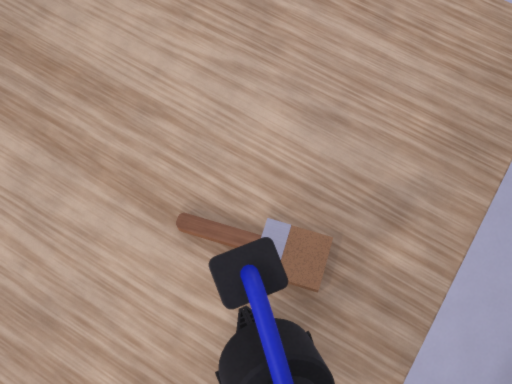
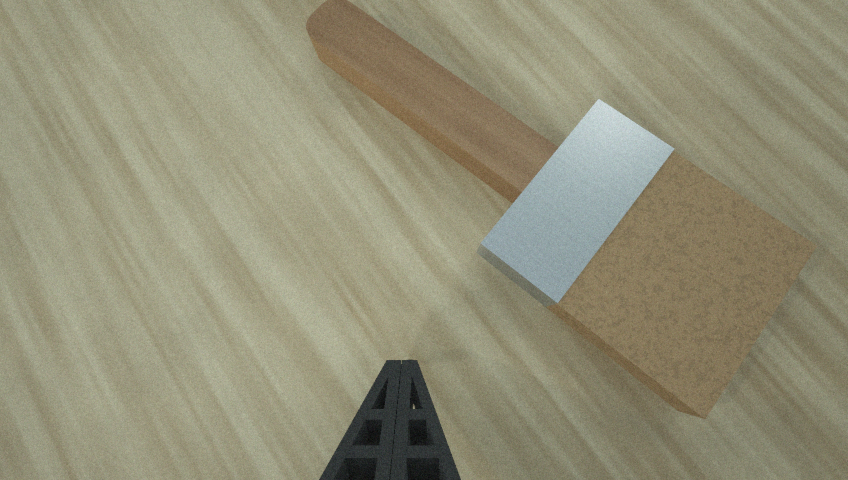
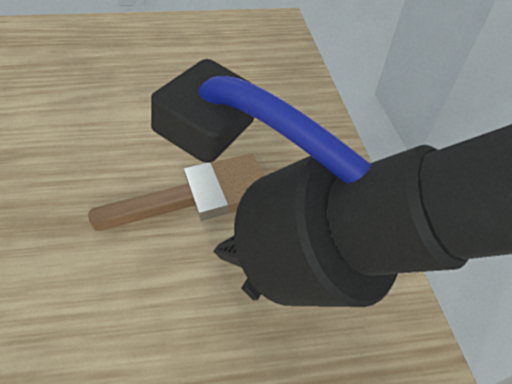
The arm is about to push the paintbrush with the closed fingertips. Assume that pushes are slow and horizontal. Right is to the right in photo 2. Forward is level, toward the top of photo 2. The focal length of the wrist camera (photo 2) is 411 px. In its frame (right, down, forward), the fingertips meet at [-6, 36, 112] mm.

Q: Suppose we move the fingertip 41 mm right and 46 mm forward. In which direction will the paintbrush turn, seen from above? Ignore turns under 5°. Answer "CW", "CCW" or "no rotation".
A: no rotation

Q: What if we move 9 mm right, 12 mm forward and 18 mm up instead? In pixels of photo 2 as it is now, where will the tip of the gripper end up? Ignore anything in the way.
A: [436, 325]
